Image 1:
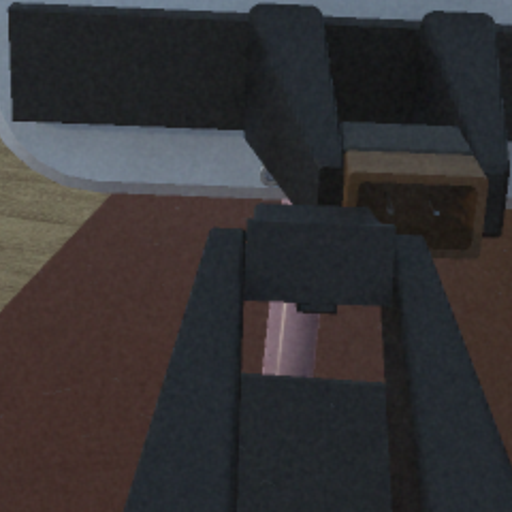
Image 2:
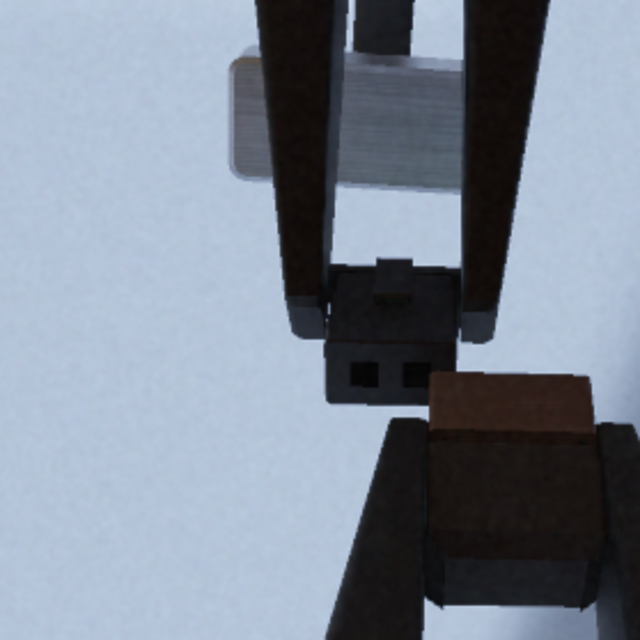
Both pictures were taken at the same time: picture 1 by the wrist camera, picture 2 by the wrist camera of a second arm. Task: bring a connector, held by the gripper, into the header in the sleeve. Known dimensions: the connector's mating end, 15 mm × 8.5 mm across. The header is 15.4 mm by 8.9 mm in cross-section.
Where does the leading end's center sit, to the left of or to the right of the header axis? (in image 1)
left

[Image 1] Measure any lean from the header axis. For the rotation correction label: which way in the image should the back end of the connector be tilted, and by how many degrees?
Left, 3°

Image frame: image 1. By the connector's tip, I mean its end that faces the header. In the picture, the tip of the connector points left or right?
left

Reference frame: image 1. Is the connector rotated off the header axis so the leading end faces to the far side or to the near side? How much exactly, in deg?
13° to the far side

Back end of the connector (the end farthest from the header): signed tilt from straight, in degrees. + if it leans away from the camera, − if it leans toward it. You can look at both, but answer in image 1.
-13°

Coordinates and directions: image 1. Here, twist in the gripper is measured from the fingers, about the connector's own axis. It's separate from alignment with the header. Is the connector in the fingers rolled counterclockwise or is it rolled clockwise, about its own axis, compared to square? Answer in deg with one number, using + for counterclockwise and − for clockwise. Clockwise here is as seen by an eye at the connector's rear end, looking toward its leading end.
0

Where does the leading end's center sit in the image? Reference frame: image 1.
x=311, y=238

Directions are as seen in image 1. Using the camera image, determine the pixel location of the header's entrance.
x=415, y=216

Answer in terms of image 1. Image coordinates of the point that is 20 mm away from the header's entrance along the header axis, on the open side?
x=437, y=278

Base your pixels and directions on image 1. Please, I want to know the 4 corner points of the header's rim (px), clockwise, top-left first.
x=358, y=181, x=478, y=186, x=470, y=250, x=353, y=246

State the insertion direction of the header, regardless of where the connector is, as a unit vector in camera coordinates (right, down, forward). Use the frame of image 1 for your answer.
[-0.01, -0.37, 0.93]

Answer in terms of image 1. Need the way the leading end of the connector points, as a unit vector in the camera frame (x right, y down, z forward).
[-0.01, -0.14, 0.99]

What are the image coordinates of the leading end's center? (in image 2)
x=390, y=375

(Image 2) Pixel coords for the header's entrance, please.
x=507, y=409

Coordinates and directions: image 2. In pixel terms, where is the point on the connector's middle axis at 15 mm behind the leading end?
x=393, y=315

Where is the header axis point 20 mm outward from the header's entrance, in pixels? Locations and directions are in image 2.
x=503, y=298

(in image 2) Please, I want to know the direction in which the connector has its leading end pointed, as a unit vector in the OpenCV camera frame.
[0.04, 0.54, -0.84]

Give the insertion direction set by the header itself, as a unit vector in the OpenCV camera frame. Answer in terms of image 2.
[0.01, 0.72, -0.70]

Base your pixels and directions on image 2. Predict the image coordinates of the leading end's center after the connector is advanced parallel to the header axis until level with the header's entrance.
x=389, y=390

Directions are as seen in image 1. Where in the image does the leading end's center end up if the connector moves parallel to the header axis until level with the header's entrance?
x=310, y=230

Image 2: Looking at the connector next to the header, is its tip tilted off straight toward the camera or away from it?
Its tip is tilted off toward the camera.

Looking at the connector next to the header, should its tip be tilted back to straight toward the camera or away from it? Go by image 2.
Its tip should be tilted back away from the camera.
